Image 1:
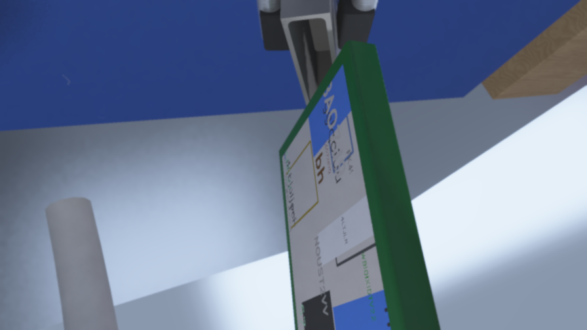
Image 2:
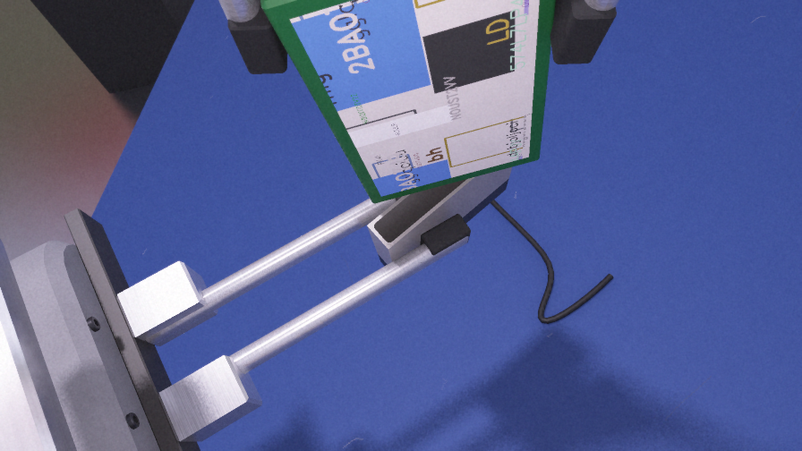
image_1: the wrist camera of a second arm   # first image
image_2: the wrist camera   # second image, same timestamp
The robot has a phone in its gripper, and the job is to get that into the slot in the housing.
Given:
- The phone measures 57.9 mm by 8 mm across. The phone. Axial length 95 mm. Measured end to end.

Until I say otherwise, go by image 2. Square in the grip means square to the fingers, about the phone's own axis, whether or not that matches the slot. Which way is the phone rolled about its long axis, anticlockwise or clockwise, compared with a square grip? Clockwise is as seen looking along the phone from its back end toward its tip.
Anticlockwise
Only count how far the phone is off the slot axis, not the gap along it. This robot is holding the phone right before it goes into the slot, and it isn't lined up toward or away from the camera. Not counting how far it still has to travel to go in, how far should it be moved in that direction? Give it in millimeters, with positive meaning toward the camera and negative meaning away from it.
+0.9 mm
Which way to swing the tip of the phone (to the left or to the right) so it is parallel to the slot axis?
Left
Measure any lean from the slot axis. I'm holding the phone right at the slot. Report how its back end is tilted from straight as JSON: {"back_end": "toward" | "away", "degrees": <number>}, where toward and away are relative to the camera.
{"back_end": "away", "degrees": 2}
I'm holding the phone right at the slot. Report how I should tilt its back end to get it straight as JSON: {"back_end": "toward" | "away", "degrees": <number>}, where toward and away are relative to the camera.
{"back_end": "toward", "degrees": 2}
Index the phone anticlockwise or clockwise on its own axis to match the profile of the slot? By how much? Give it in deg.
Anticlockwise, 28°
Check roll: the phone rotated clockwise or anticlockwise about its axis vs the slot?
Clockwise
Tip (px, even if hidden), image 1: [318, 105]
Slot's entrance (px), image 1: [320, 86]
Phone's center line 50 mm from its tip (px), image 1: [342, 276]
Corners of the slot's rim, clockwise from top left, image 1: [286, 21], [325, 17], [341, 127], [317, 129]
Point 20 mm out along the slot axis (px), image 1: [321, 148]
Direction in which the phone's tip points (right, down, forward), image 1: [-0.09, -0.90, 0.42]
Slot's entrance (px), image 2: [445, 181]
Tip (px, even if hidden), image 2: [452, 173]
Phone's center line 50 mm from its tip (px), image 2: [434, 87]
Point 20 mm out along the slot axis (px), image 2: [445, 156]
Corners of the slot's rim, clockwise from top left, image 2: [371, 225], [497, 122], [515, 138], [388, 244]
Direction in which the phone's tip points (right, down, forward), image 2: [0.18, 0.36, 0.92]
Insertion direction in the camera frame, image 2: [0.06, 0.32, 0.94]
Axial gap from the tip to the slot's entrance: 5.1 mm
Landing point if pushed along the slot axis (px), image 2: [452, 179]
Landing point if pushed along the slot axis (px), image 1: [317, 90]
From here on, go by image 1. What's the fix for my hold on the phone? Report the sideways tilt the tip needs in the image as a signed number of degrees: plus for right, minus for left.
6°
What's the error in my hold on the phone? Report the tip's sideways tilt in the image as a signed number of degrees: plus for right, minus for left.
-6°
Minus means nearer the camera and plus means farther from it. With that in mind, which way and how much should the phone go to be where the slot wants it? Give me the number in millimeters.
-2.5 mm
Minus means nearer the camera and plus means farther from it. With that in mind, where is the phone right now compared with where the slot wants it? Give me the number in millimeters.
+2.5 mm
